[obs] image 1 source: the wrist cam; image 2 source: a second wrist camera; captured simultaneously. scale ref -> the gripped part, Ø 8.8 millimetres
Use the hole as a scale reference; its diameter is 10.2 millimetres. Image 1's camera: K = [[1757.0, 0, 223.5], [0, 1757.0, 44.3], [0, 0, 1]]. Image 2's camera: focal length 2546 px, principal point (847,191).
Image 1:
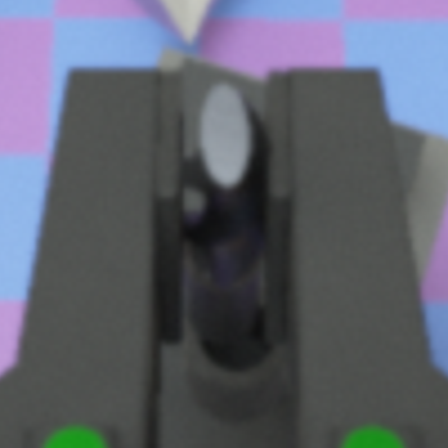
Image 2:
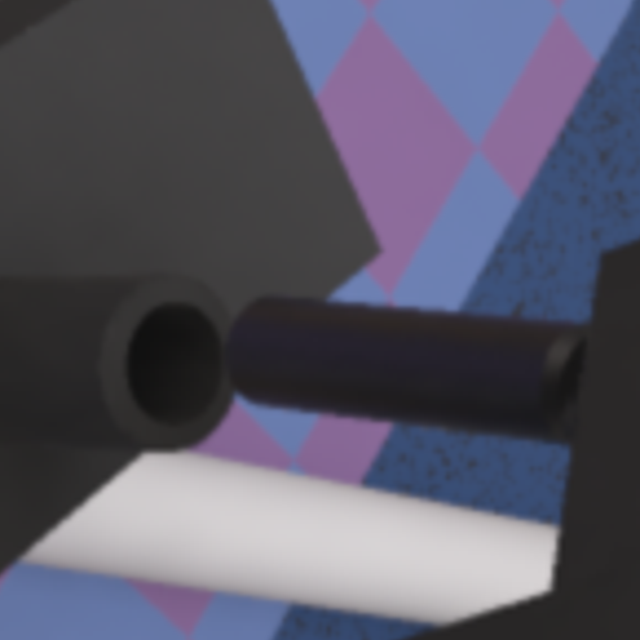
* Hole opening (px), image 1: (237,333)
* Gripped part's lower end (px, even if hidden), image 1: (221,310)
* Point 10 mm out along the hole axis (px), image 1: (237,314)
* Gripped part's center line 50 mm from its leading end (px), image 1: (223,217)
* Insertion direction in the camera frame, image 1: [0.00, 0.40, 0.92]
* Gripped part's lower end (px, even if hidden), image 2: (262,350)
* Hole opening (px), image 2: (175,363)
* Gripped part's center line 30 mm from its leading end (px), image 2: (535,379)
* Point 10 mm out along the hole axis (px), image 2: (259,364)
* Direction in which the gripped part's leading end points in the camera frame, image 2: [-0.79, -0.03, 0.61]
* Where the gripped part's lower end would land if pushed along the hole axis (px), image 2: (160,349)
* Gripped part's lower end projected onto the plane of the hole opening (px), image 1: (222,334)
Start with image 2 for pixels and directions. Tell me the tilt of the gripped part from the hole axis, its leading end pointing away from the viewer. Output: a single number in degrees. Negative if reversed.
2.4
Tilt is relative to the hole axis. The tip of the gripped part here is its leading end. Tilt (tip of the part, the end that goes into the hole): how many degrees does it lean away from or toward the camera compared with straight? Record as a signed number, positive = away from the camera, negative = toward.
2.4°
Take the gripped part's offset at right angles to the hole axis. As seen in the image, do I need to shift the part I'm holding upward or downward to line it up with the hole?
downward
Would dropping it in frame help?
Yes
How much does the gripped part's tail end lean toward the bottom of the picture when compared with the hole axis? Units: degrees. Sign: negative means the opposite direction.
3.5
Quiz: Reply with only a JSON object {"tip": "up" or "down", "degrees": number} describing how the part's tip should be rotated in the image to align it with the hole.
{"tip": "down", "degrees": 3.5}
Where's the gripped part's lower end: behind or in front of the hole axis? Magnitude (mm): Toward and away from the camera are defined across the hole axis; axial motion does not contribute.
In front, 1.6 mm
